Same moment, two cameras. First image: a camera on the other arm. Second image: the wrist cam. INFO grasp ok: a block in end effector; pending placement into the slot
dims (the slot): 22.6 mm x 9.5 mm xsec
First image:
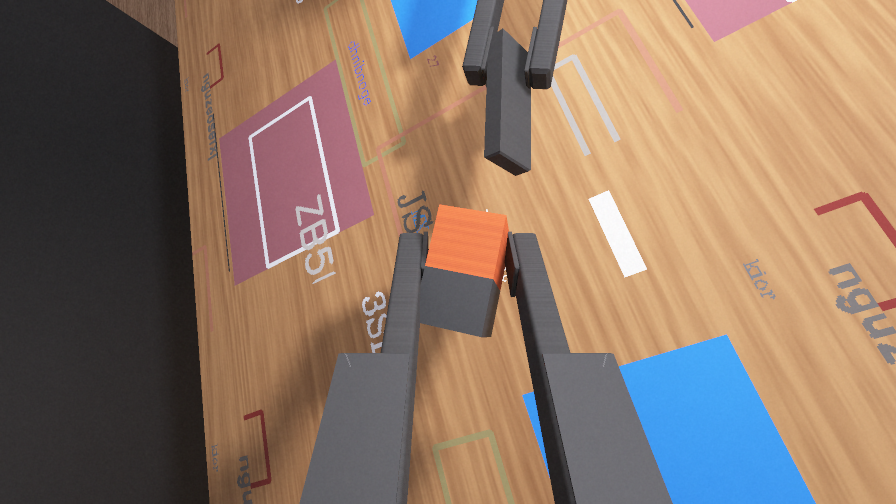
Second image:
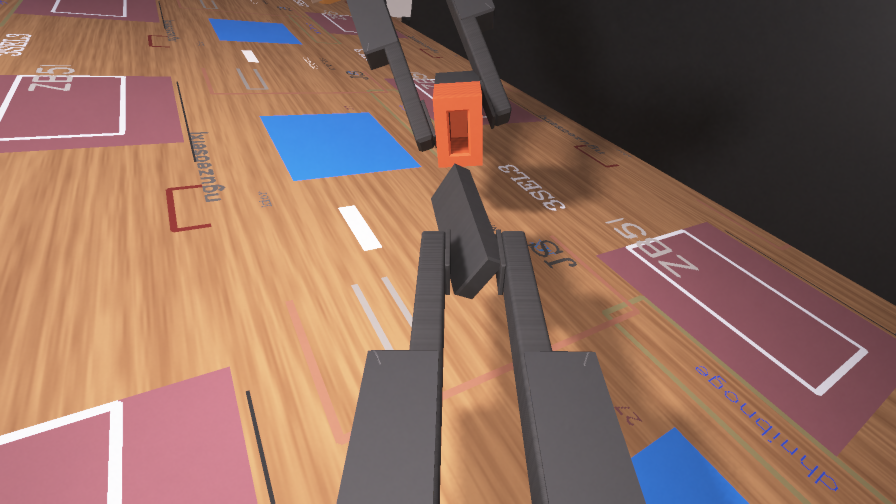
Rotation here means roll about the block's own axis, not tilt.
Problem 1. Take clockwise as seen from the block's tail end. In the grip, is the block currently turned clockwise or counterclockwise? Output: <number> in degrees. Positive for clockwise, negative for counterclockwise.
32
